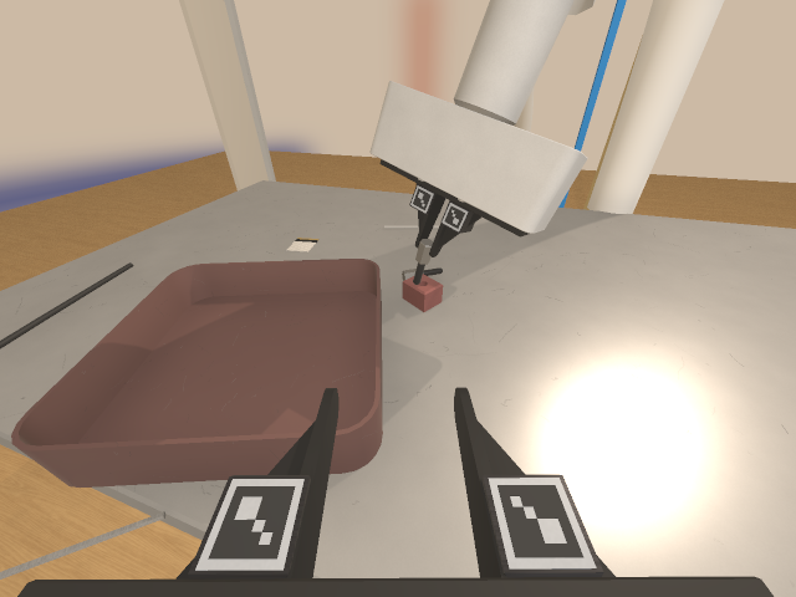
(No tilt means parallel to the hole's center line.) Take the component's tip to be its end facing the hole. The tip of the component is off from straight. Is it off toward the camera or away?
away
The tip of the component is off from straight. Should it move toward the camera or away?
toward
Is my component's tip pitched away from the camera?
Yes.
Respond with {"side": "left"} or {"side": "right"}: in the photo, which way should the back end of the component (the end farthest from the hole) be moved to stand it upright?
{"side": "left"}
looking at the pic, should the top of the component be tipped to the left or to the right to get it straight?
left
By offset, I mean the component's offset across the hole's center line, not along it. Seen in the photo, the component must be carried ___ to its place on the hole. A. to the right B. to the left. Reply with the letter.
A
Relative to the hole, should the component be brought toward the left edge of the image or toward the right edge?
It should be brought toward the right edge.
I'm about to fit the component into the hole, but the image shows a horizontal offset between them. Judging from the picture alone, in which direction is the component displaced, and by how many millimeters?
Left, 6 mm.
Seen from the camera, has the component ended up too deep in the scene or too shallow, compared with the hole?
Too shallow
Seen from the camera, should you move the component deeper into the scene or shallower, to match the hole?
Deeper
